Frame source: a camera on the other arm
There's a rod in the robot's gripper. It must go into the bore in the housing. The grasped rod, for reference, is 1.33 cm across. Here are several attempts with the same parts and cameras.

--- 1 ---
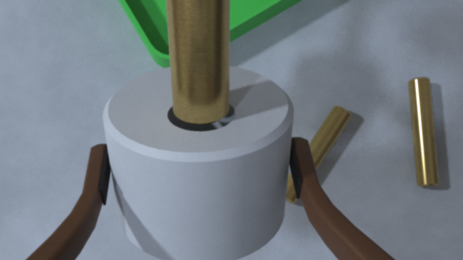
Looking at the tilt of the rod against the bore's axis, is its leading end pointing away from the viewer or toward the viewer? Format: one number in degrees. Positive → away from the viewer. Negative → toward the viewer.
0

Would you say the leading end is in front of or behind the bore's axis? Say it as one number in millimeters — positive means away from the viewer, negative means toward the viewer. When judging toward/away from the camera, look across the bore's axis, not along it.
0.0

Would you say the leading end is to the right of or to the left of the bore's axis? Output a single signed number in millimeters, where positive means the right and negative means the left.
0.0

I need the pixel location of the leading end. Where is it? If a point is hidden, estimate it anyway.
[201, 112]

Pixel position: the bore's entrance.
[201, 113]

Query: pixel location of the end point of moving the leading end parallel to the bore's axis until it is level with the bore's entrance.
[201, 113]

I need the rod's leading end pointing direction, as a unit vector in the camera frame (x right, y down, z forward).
[0.04, 0.80, 0.59]

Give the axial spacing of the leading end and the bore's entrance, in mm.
0.1

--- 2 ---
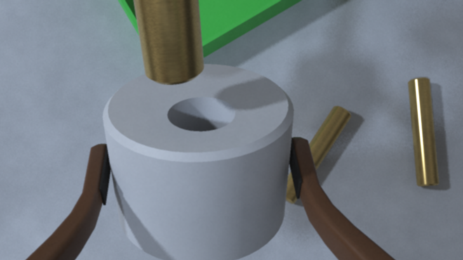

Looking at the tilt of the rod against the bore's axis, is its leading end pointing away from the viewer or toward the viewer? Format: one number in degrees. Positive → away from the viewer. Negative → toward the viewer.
0

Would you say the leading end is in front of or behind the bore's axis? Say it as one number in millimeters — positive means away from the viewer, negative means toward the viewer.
-0.3

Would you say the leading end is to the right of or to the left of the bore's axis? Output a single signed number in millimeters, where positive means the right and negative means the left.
-5.6

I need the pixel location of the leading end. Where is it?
[174, 73]

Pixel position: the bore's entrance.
[201, 113]

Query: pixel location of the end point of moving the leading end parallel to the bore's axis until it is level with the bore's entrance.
[177, 115]

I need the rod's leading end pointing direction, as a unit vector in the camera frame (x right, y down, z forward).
[0.09, 0.80, 0.60]

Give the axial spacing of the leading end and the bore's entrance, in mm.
10.8

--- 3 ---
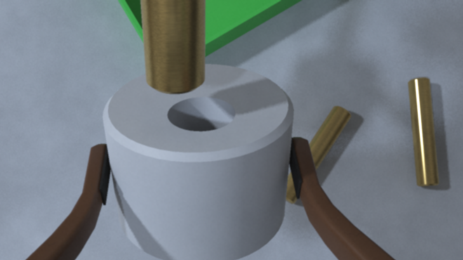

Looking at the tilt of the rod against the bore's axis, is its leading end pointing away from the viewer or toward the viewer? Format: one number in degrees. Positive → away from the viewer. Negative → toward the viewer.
0

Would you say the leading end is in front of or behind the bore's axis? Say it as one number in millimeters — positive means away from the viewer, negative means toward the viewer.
-1.1

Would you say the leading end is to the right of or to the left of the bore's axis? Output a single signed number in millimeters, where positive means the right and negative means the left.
-5.6

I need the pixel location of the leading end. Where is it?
[175, 82]

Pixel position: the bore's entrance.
[201, 113]

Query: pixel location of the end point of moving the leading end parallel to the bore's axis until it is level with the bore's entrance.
[177, 116]

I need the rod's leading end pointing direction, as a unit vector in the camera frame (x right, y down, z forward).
[0.01, 0.81, 0.59]

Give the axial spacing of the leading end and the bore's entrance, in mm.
8.9
